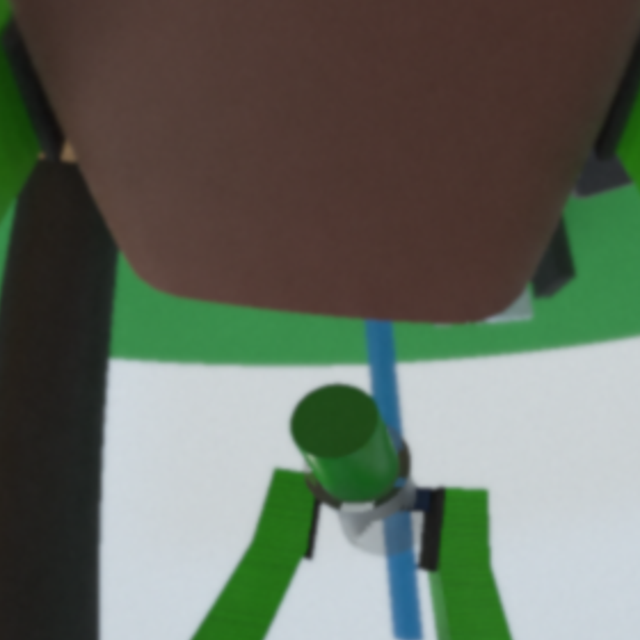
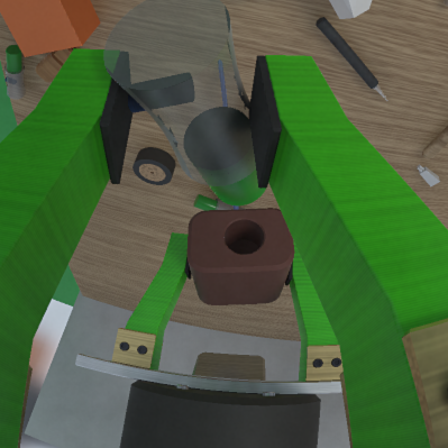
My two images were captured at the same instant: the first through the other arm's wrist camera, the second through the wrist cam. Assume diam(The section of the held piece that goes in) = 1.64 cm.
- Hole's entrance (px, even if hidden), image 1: (318, 189)
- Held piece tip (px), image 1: (333, 420)
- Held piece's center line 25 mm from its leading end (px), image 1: (358, 467)
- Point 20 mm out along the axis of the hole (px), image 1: (321, 261)
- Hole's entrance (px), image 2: (244, 236)
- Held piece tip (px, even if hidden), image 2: (240, 179)
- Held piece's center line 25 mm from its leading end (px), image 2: (218, 138)
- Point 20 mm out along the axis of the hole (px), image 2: (245, 214)
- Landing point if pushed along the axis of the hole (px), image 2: (239, 261)
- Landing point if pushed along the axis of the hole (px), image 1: (329, 284)

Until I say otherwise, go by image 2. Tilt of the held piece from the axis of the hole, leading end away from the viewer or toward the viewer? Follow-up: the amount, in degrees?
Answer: 11 degrees away

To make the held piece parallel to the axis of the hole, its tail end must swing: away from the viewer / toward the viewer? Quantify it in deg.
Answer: 11 degrees away

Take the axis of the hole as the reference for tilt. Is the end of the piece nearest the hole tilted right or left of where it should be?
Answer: right

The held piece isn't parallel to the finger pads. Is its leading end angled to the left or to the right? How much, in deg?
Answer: 18 degrees right

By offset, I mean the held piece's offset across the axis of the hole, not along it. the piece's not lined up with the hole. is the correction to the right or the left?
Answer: to the right

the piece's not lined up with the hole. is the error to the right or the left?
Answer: to the left

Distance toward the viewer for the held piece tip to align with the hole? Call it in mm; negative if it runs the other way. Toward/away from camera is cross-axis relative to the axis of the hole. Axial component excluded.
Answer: -12.0

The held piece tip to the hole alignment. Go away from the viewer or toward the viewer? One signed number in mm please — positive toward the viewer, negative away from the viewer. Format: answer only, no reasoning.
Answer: -12.0

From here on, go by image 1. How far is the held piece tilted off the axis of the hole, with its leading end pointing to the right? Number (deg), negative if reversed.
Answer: -11

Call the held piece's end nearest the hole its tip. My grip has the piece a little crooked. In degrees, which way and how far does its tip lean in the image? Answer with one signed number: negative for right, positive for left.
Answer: 11°
